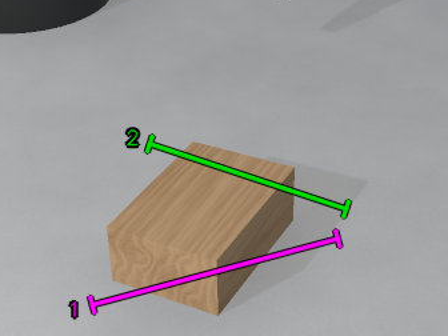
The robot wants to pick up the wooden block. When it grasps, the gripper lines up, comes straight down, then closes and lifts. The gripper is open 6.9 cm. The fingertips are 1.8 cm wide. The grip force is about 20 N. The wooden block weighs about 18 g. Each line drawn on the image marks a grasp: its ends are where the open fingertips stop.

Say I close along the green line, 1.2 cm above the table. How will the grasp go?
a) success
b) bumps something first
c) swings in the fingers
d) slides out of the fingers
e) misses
a
